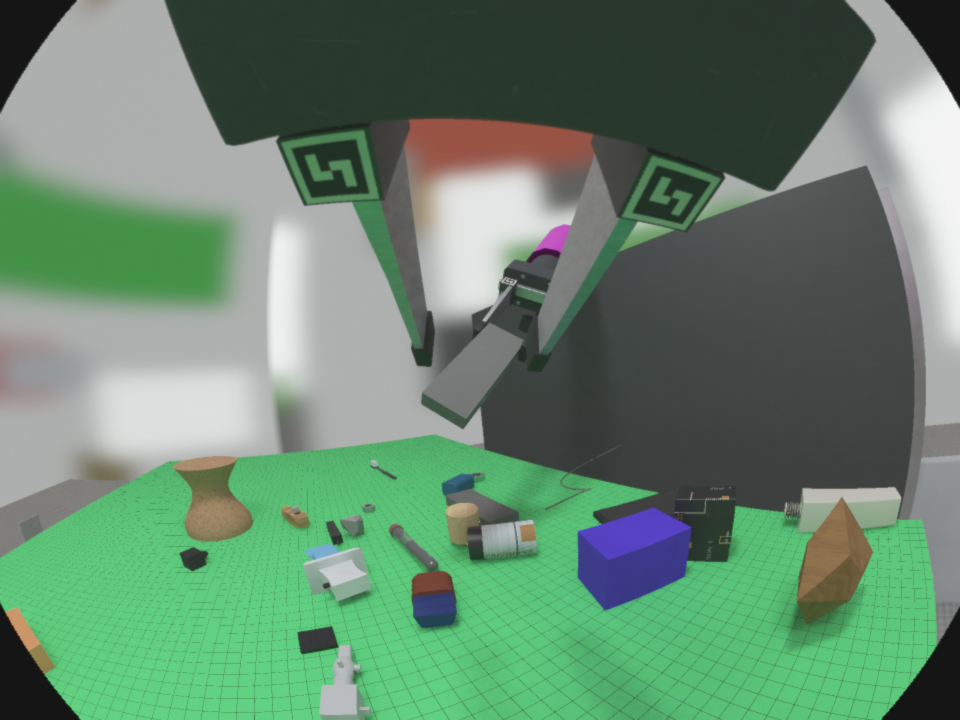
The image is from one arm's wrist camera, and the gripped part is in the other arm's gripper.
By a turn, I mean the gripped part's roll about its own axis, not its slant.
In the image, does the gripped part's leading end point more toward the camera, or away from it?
Toward
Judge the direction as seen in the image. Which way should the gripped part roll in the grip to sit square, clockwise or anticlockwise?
Anticlockwise
